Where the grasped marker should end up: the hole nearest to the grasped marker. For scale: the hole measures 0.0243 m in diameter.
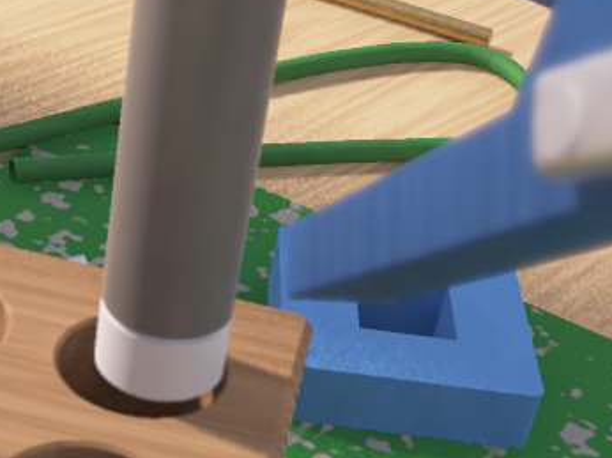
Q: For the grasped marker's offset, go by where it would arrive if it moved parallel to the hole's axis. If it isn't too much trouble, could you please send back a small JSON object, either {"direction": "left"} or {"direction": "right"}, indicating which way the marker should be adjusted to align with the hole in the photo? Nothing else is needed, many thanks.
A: {"direction": "left"}
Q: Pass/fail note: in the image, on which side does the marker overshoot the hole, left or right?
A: Right
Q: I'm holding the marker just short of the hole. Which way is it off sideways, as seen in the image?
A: Right.
